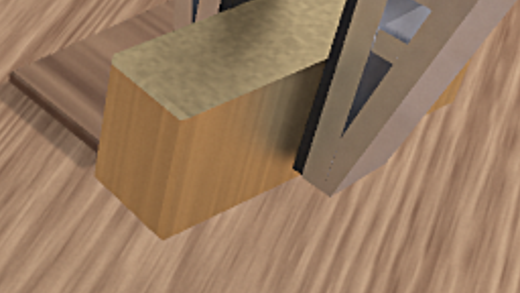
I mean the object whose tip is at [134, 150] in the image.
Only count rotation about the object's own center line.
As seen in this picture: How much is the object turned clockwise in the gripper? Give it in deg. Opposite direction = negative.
-0.6
